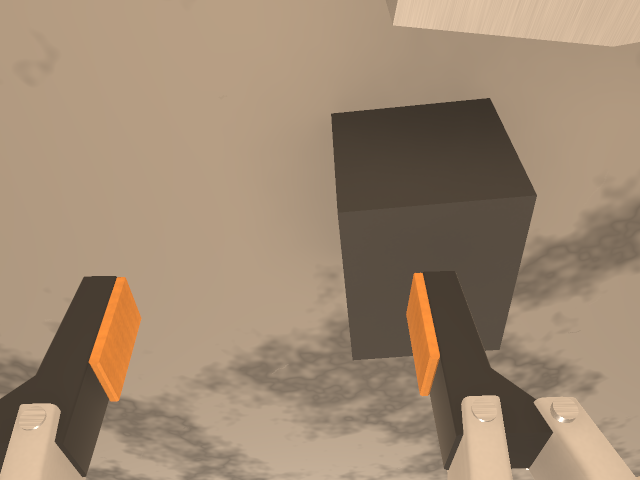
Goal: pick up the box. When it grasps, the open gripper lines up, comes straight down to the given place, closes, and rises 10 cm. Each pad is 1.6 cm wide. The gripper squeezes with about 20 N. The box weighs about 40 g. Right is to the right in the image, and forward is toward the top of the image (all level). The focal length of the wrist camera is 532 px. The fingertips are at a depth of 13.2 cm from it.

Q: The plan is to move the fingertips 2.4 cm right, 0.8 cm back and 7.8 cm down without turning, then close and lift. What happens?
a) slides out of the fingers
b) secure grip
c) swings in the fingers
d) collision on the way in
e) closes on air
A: d

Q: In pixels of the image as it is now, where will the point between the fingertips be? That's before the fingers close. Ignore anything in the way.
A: [349, 142]
